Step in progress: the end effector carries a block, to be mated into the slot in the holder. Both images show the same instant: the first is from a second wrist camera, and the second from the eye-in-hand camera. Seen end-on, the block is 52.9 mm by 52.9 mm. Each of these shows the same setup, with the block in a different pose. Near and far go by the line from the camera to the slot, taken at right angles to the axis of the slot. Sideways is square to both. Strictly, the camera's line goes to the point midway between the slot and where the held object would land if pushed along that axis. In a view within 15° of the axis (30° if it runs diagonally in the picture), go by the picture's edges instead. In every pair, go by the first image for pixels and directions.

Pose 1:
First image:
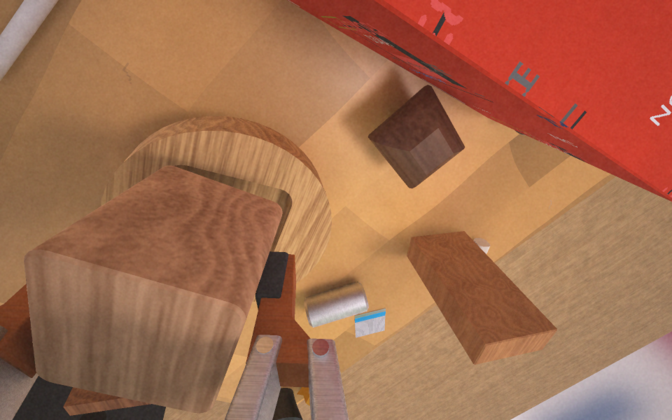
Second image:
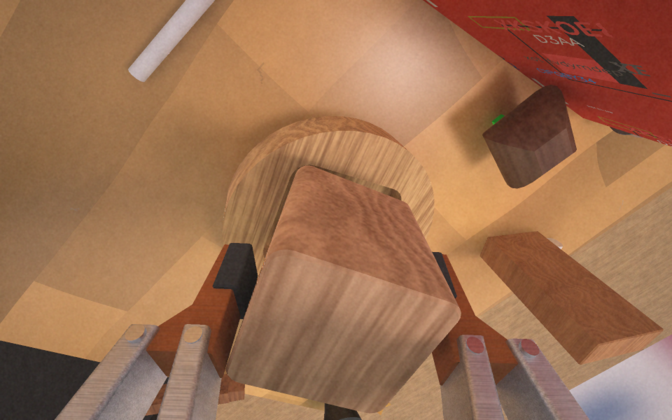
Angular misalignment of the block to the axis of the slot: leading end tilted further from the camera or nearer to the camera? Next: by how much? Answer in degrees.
further, 2°

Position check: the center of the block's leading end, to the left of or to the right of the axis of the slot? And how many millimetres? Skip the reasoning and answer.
left, 4 mm

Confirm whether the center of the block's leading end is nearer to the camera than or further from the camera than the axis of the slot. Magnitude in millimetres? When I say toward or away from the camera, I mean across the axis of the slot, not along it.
nearer, 7 mm

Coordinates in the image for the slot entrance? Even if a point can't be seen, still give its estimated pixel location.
(223,227)

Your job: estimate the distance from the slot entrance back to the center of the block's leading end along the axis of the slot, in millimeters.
13 mm

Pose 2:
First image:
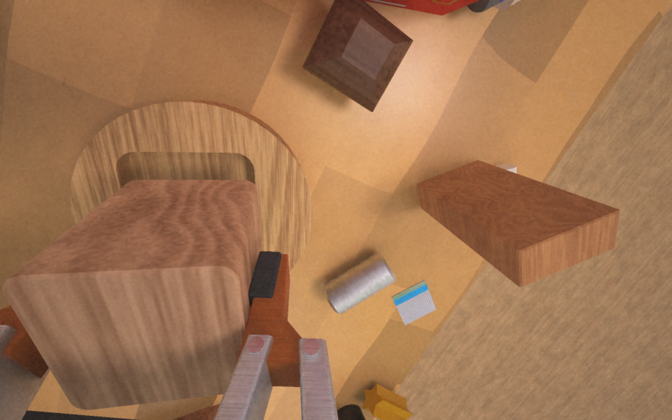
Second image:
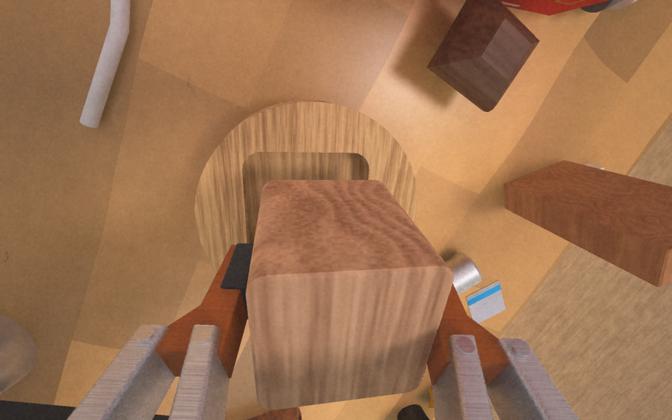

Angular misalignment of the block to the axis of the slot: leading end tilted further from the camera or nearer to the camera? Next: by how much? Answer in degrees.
nearer, 6°

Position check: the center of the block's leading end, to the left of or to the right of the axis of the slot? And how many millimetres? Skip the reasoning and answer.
right, 7 mm

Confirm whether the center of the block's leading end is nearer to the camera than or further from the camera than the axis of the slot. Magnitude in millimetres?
further, 1 mm

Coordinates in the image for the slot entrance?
(194,212)

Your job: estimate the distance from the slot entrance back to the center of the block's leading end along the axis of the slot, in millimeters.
15 mm

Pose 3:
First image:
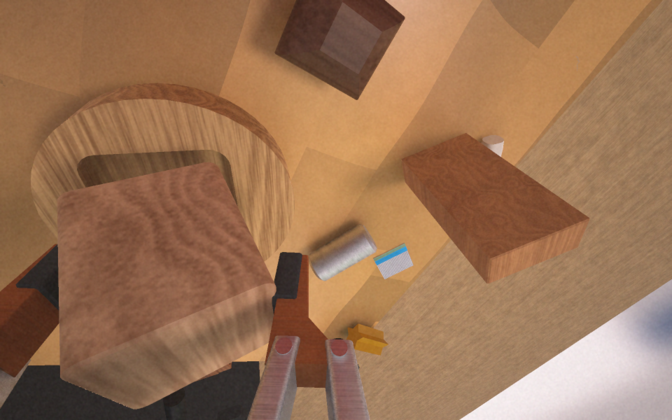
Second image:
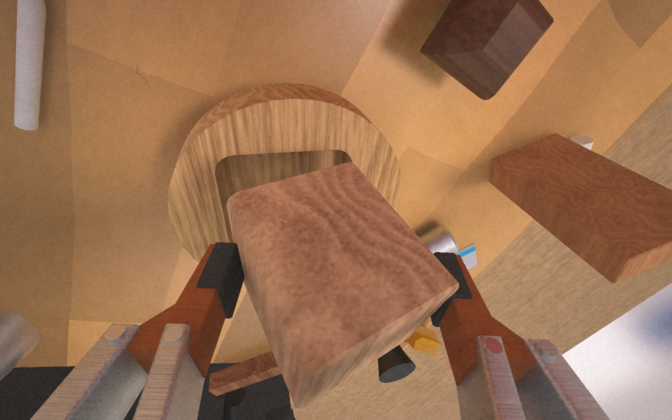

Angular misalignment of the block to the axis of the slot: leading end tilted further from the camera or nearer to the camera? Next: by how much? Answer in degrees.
nearer, 3°

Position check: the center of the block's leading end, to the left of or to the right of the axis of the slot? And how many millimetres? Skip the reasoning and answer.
left, 2 mm

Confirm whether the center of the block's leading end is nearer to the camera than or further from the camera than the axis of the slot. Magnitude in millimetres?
nearer, 5 mm

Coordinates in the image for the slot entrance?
(172,208)

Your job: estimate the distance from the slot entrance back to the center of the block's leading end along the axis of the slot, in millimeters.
15 mm

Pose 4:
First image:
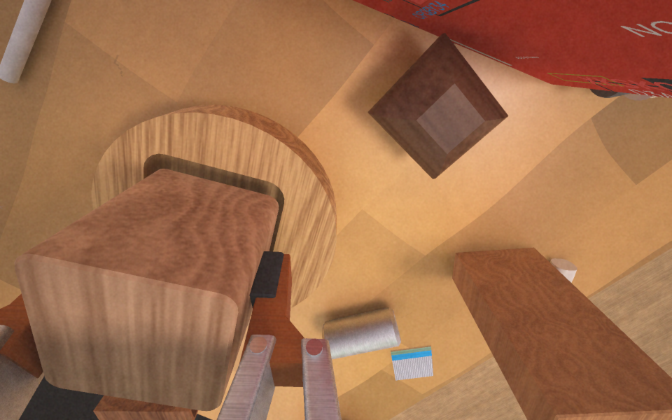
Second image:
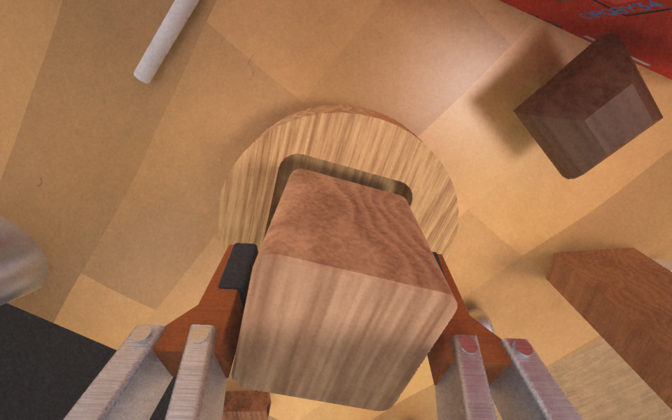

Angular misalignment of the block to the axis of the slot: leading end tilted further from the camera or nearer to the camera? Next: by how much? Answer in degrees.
0°

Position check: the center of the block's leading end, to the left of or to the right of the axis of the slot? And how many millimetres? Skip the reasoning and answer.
right, 2 mm

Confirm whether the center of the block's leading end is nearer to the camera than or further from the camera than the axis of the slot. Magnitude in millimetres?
further, 1 mm

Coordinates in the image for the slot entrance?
(211,227)

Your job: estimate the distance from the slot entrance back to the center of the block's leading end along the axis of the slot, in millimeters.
1 mm

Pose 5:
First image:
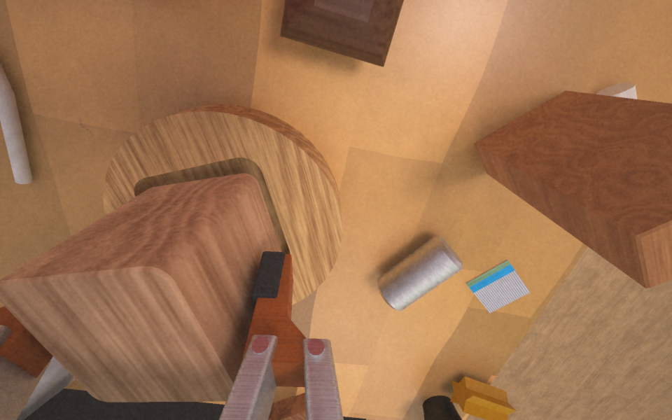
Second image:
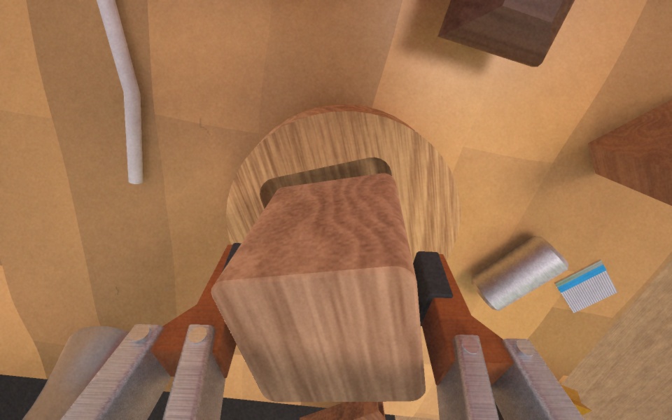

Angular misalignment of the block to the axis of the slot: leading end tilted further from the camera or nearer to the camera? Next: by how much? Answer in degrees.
nearer, 5°

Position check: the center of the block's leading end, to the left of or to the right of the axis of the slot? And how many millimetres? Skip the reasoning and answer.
right, 3 mm

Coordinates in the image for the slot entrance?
(216,226)

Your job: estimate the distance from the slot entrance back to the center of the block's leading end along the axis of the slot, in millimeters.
5 mm

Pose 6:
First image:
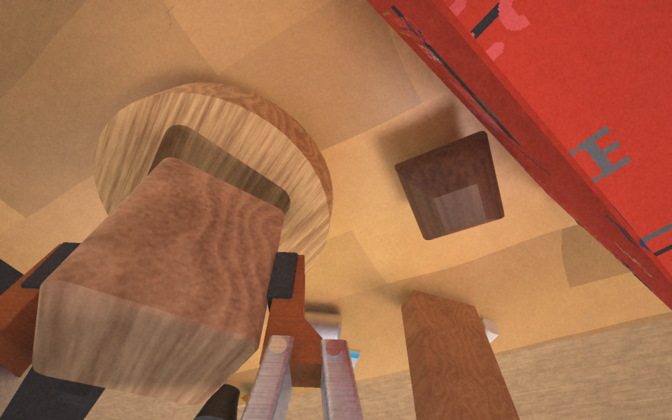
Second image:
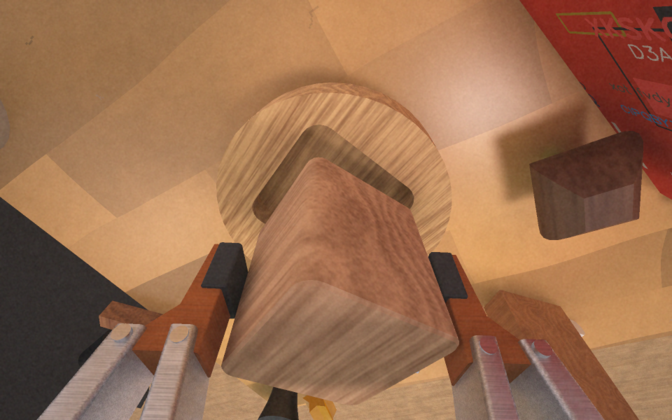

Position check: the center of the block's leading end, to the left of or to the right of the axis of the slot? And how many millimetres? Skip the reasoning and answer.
right, 5 mm

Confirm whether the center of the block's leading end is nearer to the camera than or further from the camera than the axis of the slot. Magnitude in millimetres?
further, 2 mm

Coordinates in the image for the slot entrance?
(211,205)

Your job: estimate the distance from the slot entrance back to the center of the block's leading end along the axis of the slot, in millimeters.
9 mm
